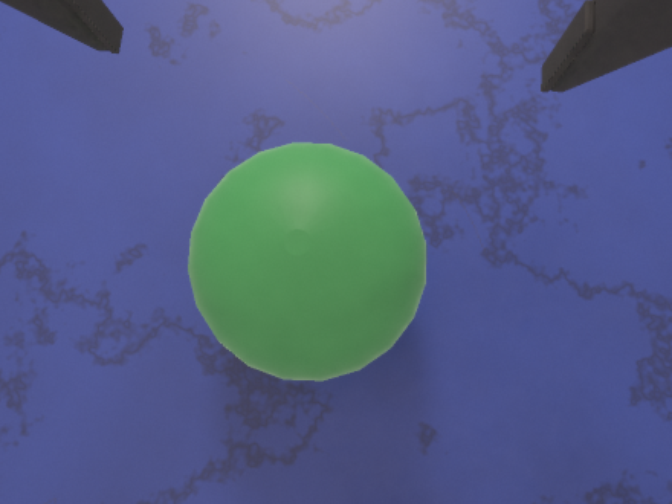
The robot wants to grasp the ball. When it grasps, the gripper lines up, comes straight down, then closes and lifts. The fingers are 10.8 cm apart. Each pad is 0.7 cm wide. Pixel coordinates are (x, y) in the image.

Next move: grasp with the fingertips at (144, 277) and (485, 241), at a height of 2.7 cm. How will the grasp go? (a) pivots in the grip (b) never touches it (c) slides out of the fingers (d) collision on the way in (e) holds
e
